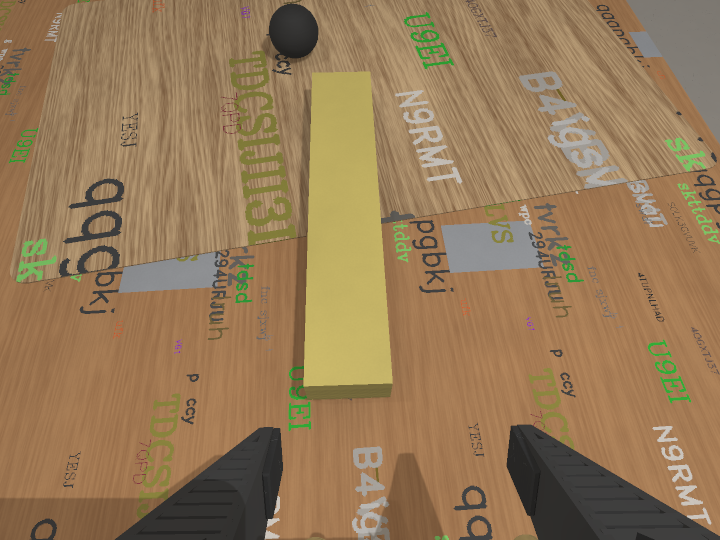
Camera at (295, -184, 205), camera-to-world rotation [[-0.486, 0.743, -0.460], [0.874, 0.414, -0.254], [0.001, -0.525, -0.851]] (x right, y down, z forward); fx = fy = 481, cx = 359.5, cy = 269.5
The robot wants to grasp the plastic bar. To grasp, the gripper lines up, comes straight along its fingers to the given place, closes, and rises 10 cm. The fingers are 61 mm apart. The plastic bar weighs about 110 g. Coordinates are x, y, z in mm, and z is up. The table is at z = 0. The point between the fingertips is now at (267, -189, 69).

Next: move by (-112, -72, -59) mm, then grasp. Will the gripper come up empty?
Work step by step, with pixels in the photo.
Open fingertips: (301, 203) and (419, 203)
Their height above the table: 10 mm
Way in: clear.
The fingers overlap it by 20 mm from their tips.
Width at the pads: 35 mm
Once gripped, the pads press on it head-on.
Weight: about 110 g
Center of mass: (344, 206)
The pads can hold that.
Answer: No

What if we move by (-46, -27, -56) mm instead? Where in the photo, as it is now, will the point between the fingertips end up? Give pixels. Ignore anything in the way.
(379, 343)

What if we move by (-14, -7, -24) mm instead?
(390, 412)
